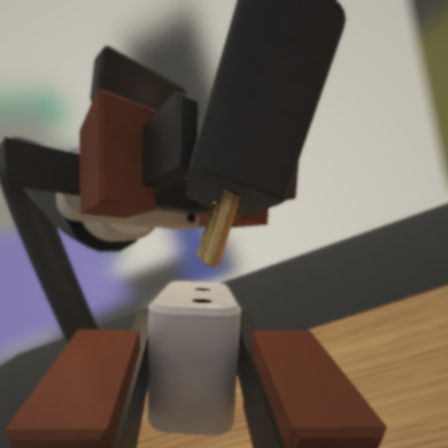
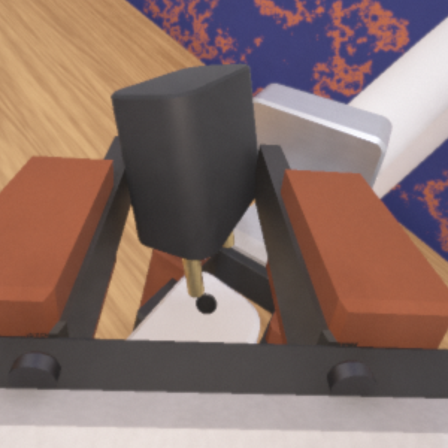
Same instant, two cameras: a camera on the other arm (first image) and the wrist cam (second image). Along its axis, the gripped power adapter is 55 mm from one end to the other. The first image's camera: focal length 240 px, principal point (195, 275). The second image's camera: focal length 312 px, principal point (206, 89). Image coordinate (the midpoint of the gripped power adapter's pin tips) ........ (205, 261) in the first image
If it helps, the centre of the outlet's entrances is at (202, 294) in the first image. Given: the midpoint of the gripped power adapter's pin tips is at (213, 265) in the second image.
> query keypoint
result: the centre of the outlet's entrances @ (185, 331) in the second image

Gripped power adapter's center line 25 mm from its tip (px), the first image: (232, 173)
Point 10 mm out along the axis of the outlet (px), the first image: (203, 265)
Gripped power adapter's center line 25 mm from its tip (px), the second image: (202, 185)
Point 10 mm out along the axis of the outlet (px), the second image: (188, 304)
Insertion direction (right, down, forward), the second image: [-0.09, 0.93, 0.35]
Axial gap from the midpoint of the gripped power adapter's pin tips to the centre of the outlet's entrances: 11.9 mm
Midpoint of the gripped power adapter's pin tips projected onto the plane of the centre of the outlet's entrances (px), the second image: (209, 295)
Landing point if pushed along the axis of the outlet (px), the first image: (203, 302)
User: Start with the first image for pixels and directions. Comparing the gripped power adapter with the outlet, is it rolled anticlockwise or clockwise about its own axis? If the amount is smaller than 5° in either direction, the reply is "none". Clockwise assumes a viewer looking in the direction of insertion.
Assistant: Anticlockwise
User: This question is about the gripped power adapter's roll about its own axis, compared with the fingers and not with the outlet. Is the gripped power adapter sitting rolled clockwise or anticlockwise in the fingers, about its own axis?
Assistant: Clockwise
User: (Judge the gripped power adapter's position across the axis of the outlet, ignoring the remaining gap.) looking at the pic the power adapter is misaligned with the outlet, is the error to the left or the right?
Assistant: to the right
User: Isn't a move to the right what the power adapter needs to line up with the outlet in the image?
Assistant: No
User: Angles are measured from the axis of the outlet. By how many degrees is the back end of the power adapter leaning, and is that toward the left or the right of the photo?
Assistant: 15°, toward the right.
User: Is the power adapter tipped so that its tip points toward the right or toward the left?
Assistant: Its tip points toward the left.
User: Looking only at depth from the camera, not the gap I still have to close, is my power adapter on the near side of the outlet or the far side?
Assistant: It's on the near side.
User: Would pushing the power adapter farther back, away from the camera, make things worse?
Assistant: No
